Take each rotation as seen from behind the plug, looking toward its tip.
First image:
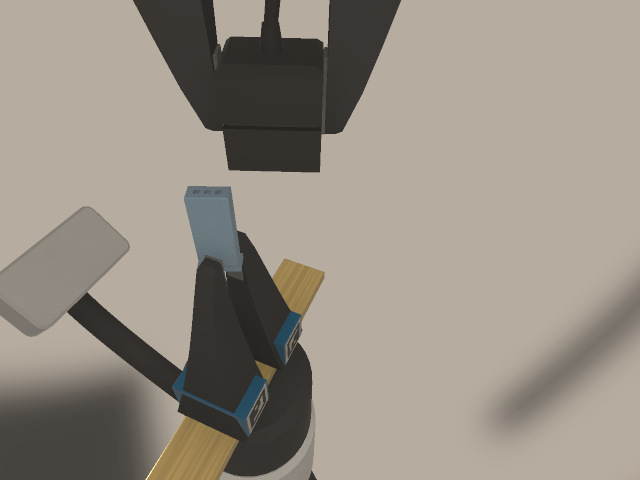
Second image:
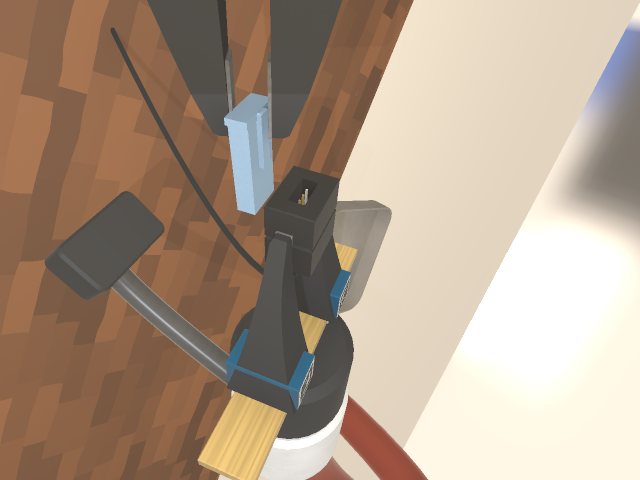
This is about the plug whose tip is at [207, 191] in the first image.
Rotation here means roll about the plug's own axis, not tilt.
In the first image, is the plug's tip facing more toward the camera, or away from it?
toward
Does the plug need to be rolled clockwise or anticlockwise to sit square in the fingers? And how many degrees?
anticlockwise, 23°
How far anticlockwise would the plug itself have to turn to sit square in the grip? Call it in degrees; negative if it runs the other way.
23
